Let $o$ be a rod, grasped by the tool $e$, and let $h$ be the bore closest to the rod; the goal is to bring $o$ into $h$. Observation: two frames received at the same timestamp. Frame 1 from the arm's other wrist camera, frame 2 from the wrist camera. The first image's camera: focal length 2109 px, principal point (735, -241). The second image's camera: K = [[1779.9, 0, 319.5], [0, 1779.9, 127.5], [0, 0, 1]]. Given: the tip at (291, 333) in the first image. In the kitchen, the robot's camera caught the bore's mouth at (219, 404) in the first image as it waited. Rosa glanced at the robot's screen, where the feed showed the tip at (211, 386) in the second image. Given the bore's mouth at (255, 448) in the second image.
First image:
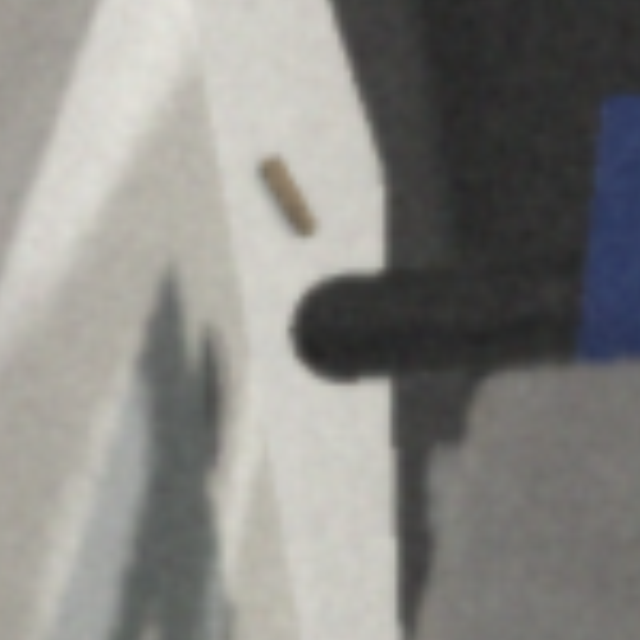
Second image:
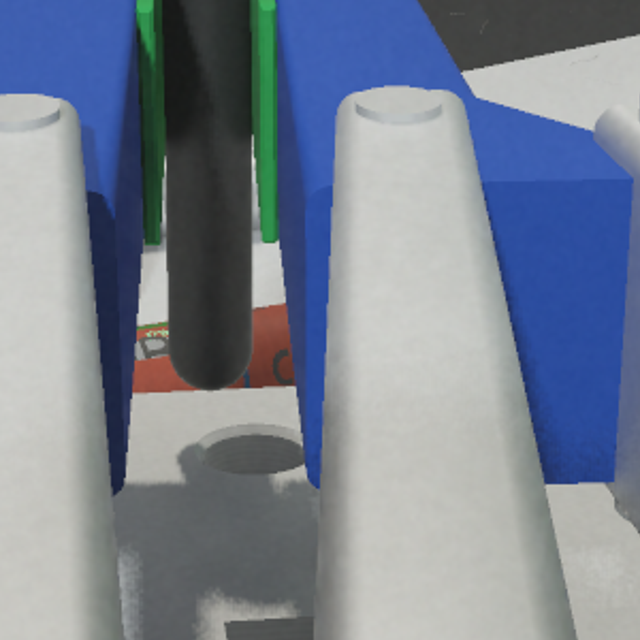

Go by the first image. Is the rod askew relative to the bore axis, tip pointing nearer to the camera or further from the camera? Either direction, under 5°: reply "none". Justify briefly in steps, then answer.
If it were straight, the rod would be seen about 82° from end-on
It's seen about 80° from end-on
Its tail end leans 82 - 80 = 2° nearer to the camera, so its tip points further from the camera
So: none
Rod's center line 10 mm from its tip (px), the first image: (437, 319)
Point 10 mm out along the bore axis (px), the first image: (366, 386)
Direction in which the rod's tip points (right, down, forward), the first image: [-1.00, 0.08, -0.05]
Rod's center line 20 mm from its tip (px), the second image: (208, 168)
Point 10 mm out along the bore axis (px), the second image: (255, 341)
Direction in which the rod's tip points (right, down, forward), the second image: [-0.01, 0.96, 0.29]
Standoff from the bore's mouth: 5.2 mm
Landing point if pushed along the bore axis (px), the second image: (211, 441)
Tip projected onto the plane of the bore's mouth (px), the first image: (214, 342)

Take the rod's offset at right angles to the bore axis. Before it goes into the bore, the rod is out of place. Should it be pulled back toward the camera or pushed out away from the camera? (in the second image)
Pulled back
